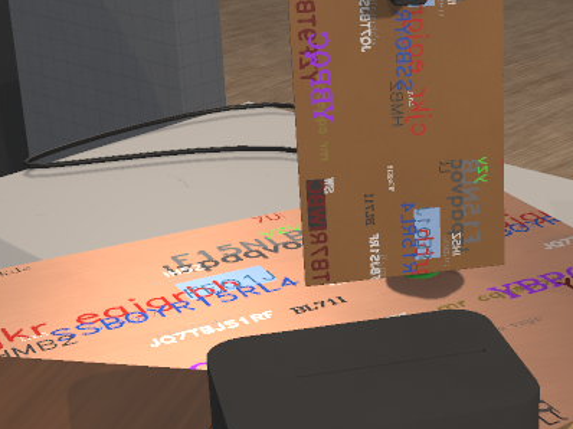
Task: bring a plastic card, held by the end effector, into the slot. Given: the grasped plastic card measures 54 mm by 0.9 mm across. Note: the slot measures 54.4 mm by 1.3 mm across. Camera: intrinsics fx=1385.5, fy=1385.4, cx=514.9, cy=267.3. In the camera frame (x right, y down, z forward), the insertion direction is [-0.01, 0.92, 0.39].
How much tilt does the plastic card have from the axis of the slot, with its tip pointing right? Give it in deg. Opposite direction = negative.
+1
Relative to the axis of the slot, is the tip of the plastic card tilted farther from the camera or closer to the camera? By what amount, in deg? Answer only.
3° closer
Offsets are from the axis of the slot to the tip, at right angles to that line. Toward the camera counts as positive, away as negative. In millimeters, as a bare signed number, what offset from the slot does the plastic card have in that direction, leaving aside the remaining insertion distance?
9.2
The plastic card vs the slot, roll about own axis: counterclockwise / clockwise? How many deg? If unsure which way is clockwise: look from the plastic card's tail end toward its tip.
2° clockwise
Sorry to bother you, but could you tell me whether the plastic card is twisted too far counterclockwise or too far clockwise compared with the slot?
Clockwise
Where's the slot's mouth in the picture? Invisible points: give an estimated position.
[392, 362]
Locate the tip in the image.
[406, 275]
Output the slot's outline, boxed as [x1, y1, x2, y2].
[298, 349, 481, 377]
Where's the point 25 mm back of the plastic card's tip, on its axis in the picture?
[403, 185]
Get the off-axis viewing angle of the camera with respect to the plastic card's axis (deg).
69
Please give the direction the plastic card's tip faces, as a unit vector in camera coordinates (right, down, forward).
[0.00, 0.94, 0.35]
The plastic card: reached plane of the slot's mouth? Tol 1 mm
No
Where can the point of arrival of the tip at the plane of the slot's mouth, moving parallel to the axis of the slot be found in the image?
[409, 377]
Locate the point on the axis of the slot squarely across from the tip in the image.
[389, 262]
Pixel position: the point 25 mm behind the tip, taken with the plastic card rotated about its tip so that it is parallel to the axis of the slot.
[404, 186]
